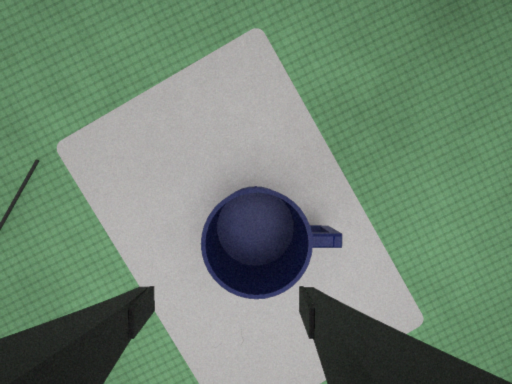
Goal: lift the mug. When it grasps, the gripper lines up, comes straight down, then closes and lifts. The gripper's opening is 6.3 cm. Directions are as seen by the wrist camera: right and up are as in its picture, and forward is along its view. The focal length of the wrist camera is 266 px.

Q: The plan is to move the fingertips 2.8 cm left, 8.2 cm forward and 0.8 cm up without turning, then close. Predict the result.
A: The fingers miss it, and close on air.
